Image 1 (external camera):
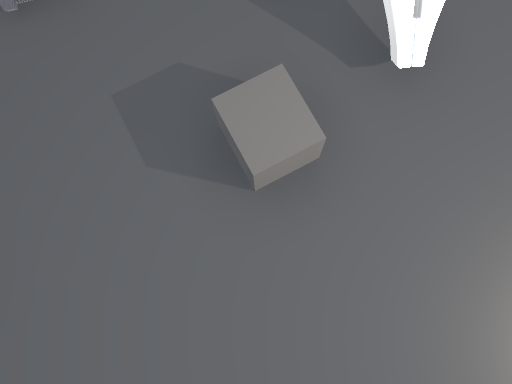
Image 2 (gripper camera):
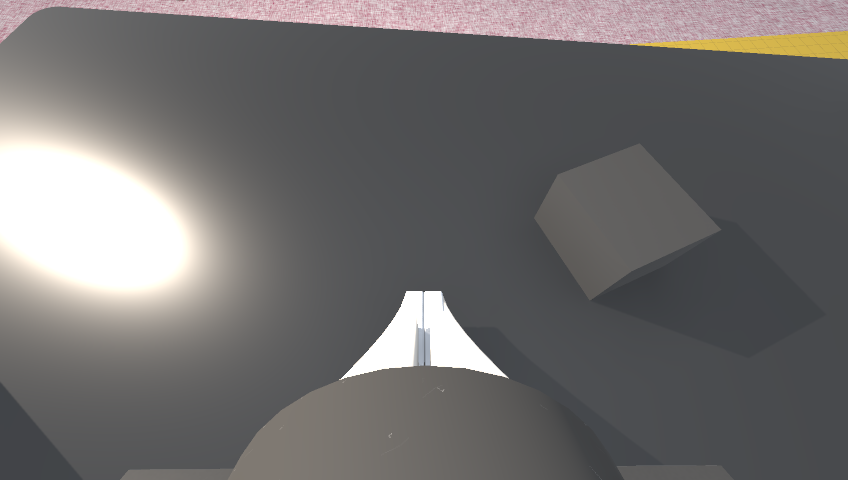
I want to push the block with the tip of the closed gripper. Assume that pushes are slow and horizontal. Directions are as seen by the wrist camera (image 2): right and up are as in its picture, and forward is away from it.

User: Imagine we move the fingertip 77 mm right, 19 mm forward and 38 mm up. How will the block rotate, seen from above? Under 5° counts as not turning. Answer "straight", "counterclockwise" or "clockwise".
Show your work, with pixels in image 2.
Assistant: The push goes from (424, 308) to (585, 220).
In image 2, it goes mostly right.
The center of mass is at (614, 223). Projected to the push's height, it's at (606, 230).
The push's line passes above the center of mass.
Pushing right, above the center of mass, turns it clockwise.
Answer: clockwise

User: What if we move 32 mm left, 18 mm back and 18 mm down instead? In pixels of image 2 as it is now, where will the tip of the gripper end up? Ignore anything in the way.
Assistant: (336, 367)

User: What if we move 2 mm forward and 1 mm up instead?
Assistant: (424, 305)
